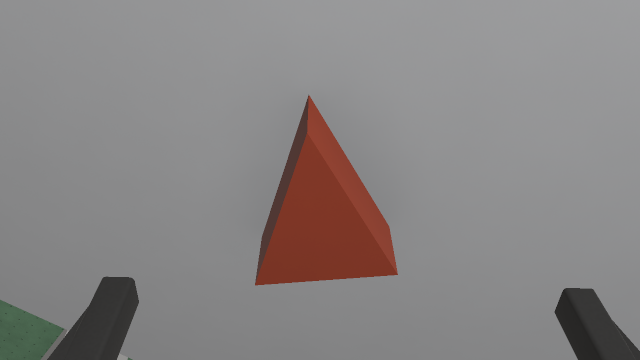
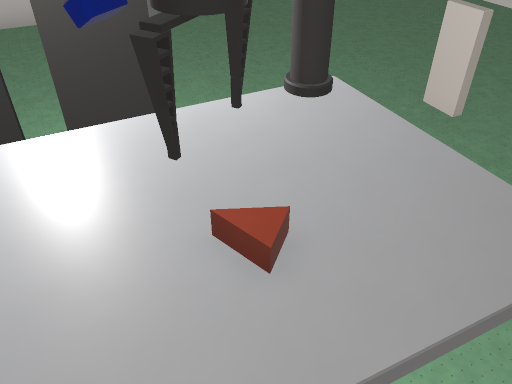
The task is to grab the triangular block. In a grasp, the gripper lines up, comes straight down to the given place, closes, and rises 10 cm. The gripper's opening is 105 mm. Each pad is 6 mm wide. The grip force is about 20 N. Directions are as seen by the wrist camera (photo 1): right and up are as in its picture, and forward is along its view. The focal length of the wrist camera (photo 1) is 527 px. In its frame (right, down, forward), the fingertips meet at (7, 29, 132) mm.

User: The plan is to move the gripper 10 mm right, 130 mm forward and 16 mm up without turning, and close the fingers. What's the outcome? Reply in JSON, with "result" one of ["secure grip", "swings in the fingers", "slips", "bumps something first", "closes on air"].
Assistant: {"result": "secure grip"}

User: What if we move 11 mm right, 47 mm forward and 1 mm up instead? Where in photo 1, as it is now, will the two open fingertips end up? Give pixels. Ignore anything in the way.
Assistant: (217, 257) and (526, 265)

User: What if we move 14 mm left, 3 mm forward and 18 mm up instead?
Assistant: (87, 217) and (497, 228)

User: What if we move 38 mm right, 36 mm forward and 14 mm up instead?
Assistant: (297, 222) and (627, 230)

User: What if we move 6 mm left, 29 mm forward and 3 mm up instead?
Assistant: (151, 258) and (495, 267)
